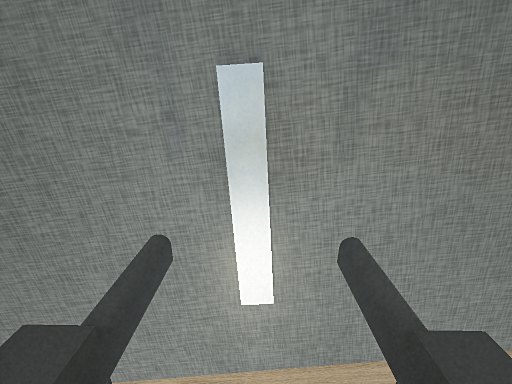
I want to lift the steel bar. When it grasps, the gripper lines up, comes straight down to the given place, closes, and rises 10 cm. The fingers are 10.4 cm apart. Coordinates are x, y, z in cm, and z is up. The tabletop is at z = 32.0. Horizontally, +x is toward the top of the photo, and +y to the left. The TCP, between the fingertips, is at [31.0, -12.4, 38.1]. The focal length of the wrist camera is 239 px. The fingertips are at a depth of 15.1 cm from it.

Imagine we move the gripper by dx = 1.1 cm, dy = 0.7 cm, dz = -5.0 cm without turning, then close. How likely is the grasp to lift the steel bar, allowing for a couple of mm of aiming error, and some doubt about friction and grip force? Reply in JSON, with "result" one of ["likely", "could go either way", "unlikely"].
{"result": "could go either way"}

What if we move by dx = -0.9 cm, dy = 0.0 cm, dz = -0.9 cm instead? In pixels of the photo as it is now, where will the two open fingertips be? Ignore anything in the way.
[178, 253] and [331, 255]

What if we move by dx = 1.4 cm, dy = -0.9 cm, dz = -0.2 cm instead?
[185, 228] and [353, 230]

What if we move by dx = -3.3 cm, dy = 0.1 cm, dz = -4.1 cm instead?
[192, 255] and [315, 256]

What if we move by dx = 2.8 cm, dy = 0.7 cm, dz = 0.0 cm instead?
[156, 209] and [331, 212]

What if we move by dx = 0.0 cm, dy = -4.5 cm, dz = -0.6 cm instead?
[244, 244] and [403, 246]

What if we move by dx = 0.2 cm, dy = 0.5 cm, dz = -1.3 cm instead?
[170, 235] and [323, 237]

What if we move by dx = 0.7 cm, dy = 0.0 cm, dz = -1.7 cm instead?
[179, 227] and [330, 229]

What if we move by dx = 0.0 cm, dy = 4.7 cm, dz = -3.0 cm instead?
[123, 226] and [262, 228]
